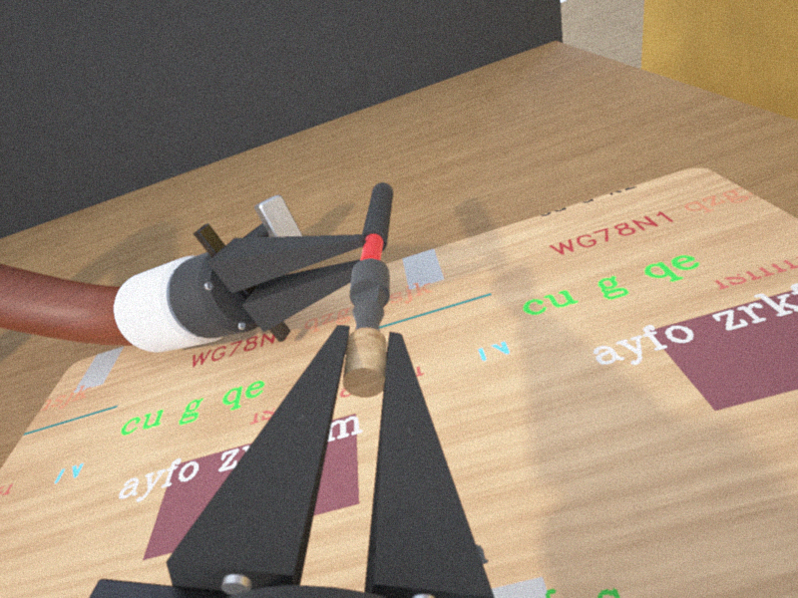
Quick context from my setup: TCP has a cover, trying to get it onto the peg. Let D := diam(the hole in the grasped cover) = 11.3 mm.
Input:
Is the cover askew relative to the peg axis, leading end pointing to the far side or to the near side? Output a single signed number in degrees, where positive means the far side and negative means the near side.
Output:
-3

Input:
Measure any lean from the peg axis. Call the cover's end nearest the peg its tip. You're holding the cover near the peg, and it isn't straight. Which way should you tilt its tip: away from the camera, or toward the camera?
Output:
away
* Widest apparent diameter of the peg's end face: 20 px
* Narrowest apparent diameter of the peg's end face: 17 px
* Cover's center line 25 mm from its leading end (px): (369, 304)
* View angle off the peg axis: 29°
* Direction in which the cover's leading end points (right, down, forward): [-0.02, -0.60, 0.80]
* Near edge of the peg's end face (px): (371, 255)
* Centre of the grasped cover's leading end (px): (370, 274)

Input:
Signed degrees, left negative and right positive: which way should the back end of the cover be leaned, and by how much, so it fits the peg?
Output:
-3°

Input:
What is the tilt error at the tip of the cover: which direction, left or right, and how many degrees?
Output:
Left, 3°
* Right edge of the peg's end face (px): (379, 265)
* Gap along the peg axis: 12.7 mm
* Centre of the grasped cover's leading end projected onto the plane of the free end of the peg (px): (372, 262)
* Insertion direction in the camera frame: [0.03, -0.54, 0.84]
